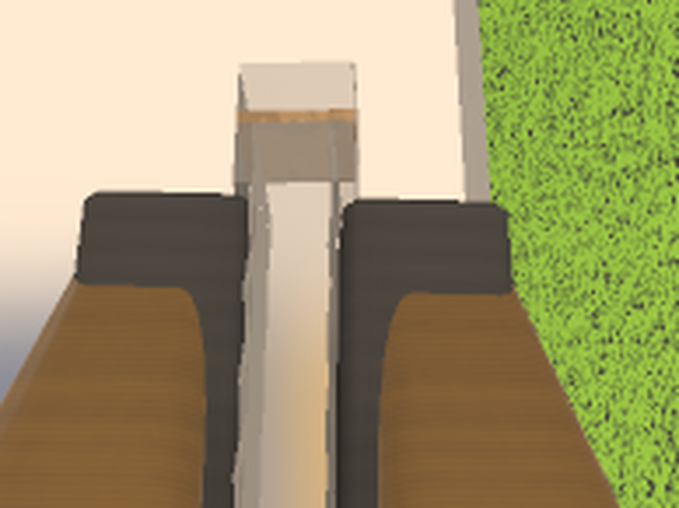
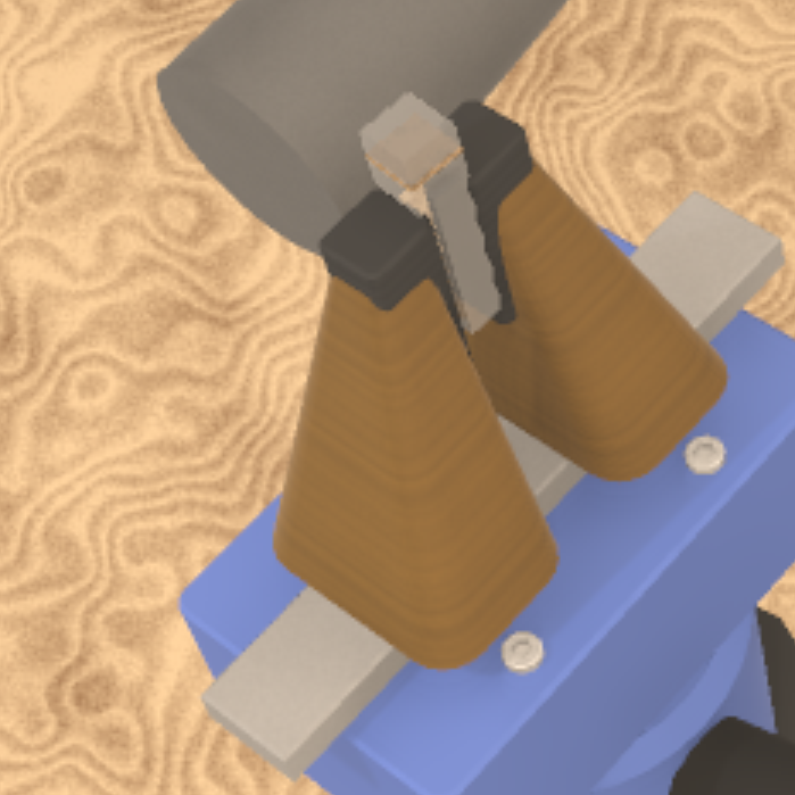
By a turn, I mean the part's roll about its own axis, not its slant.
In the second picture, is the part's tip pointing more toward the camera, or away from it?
Toward
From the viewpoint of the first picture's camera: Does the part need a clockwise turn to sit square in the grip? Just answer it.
Yes
